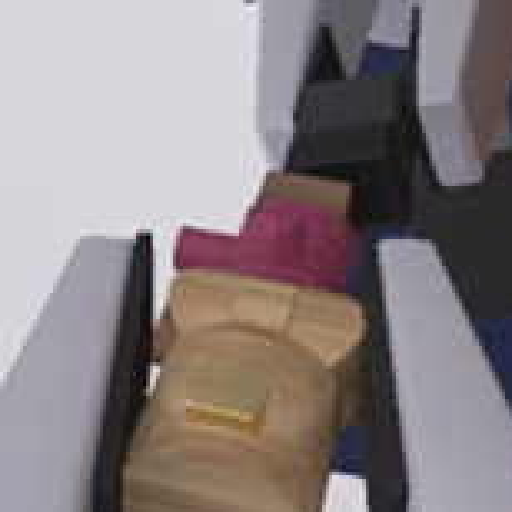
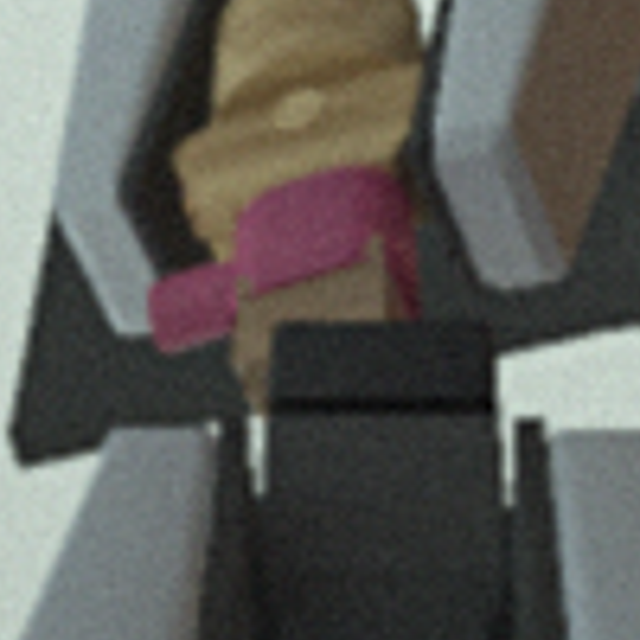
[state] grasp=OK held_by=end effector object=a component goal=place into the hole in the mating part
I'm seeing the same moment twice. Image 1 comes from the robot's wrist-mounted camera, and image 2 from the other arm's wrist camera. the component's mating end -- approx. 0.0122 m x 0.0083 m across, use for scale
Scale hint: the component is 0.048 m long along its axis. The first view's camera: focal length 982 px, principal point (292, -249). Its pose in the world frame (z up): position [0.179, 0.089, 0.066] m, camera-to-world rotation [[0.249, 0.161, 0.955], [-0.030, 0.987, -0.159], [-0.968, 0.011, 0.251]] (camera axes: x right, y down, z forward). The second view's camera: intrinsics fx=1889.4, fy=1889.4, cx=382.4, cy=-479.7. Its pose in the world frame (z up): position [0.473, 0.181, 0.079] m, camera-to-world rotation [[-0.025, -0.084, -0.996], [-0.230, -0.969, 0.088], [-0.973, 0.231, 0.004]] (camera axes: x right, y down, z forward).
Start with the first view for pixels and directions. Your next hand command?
Swing the component's back end 2° to the right, pivoting on its leading end. Roll it 19° anticlockwise, as seen from its back end. Shift the component 5.1 mm to the right and 0.6 mm further from the camera. Then push it straight in.
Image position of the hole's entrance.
(345, 198)
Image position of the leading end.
(308, 200)
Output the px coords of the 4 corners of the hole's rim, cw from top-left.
(296, 179), (378, 166), (394, 218), (312, 229)
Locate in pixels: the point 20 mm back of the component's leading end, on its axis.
(275, 308)
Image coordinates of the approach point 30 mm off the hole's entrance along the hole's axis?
(312, 369)
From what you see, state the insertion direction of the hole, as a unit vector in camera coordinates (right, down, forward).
[0.18, -0.22, 0.96]
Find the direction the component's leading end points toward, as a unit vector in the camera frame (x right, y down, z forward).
[0.22, -0.23, 0.95]
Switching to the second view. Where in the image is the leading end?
(327, 384)
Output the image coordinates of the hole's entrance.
(382, 386)
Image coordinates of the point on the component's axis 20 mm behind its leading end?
(324, 214)
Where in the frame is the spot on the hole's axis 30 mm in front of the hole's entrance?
(382, 137)
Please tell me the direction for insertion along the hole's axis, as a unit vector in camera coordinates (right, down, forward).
[0.00, 0.30, -0.95]
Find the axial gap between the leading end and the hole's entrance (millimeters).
3.3
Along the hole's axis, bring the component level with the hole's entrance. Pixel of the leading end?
(326, 417)
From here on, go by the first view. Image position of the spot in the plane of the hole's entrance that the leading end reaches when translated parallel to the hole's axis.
(312, 185)
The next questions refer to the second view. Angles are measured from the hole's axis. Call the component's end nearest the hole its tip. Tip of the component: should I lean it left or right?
Left.
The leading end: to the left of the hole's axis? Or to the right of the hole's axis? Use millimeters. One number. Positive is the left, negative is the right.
4.2
